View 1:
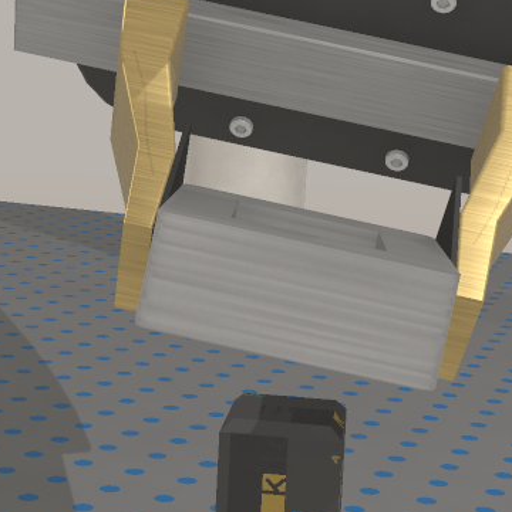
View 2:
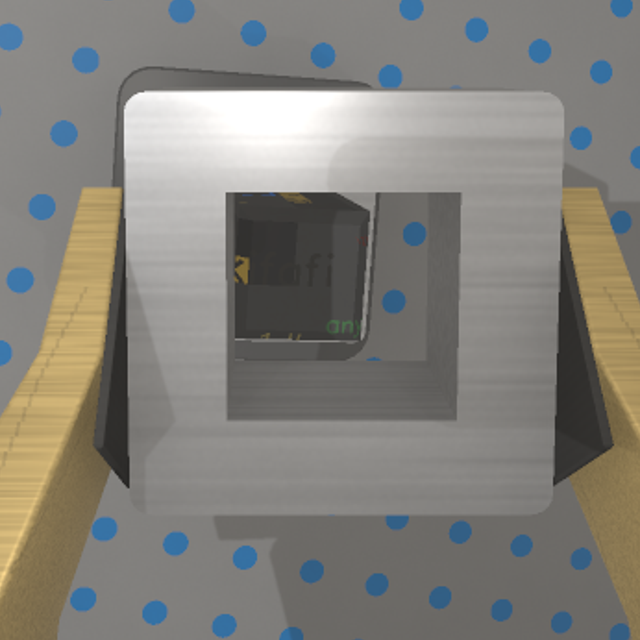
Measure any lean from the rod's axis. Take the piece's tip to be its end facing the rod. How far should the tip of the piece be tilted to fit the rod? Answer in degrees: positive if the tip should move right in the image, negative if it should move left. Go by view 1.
+9°
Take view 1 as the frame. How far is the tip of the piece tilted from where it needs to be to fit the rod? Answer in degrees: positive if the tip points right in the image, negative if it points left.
-9°
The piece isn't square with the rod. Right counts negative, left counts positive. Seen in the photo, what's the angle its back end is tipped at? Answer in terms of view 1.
-9°
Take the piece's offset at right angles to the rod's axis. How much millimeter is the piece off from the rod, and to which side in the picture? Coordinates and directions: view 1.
0.7 mm to the left
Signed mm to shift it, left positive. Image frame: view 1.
-0.7 mm
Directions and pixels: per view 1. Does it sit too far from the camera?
No.
